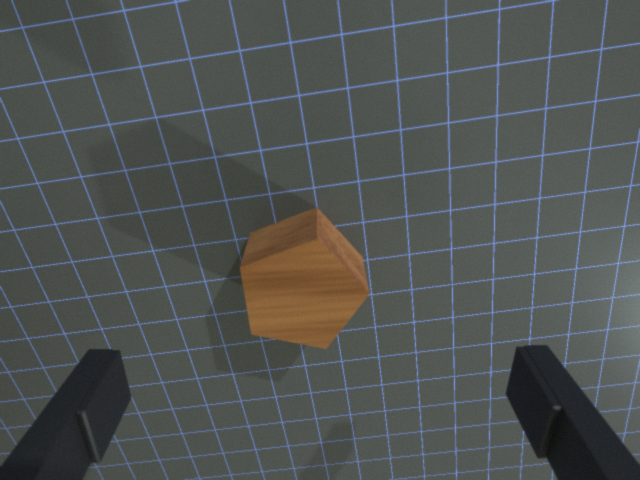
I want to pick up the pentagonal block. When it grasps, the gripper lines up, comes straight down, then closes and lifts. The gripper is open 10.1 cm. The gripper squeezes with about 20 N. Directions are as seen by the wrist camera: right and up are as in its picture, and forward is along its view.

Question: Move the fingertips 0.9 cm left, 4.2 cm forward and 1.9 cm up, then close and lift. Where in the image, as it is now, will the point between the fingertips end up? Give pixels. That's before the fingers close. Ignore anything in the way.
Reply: [293, 284]

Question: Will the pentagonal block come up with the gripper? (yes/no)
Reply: yes

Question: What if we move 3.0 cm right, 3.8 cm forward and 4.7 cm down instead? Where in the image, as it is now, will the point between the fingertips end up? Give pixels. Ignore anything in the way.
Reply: [404, 474]
